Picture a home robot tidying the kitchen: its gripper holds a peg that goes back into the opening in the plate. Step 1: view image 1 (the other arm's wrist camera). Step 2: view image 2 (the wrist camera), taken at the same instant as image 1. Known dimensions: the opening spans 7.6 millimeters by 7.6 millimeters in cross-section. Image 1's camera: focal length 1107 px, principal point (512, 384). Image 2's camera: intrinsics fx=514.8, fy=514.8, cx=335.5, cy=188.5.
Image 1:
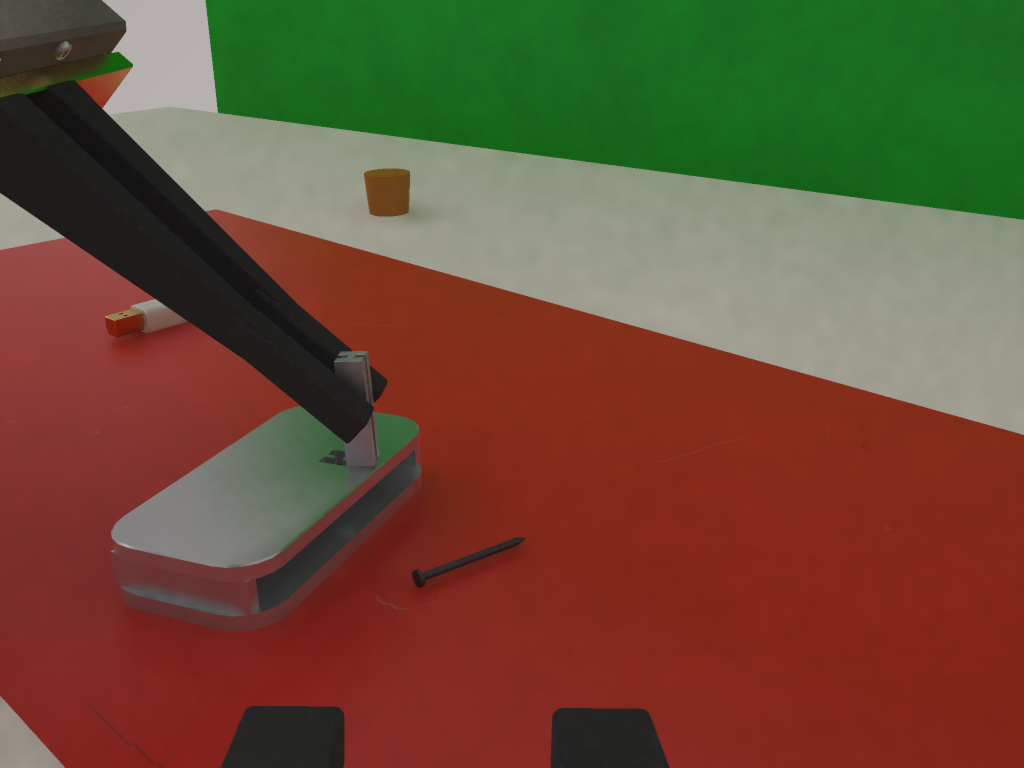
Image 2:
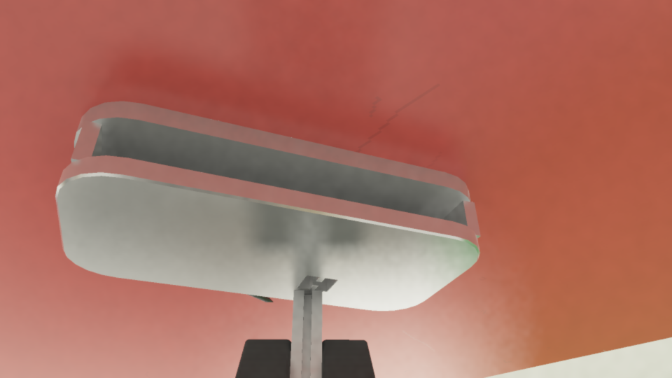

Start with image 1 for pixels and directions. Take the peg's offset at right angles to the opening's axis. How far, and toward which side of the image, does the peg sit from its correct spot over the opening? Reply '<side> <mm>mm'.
right 6mm
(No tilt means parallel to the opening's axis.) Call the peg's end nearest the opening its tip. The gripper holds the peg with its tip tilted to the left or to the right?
The tip is tilted to the right.
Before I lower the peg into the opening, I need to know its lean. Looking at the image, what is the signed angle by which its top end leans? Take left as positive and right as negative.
2°
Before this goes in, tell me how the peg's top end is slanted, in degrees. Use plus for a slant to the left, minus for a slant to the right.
+2°
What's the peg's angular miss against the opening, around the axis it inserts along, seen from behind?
18 degrees counterclockwise
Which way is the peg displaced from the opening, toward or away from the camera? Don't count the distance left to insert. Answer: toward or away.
toward
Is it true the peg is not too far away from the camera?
Yes
